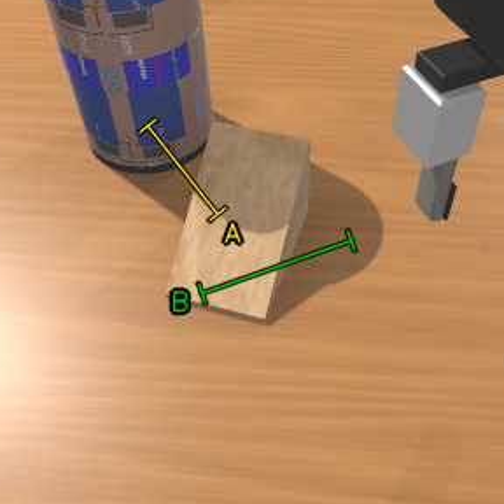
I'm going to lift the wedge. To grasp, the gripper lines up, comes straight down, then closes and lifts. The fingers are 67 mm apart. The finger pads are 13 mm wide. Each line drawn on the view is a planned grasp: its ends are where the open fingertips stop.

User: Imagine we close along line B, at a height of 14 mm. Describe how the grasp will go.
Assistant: It slips out of the fingers as they lift.
